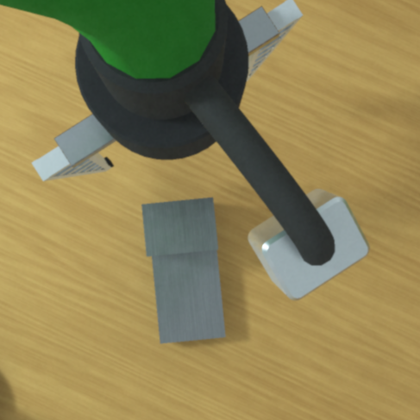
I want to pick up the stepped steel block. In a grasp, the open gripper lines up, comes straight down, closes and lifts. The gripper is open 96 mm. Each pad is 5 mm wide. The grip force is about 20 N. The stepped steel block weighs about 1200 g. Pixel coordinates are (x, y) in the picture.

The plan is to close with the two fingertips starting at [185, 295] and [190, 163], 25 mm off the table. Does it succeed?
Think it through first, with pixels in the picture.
Way in: clear.
The fingers overlap it by 33 mm from their tips.
Width at the pads: 35 mm
Once gripped, the pads press on it about 5° from head-on.
Weight: about 1200 g
Center of mass: [184, 252], 19 mm horizontally from the middle of where it's gripped
The pads can hold that.
Answer: Yes.
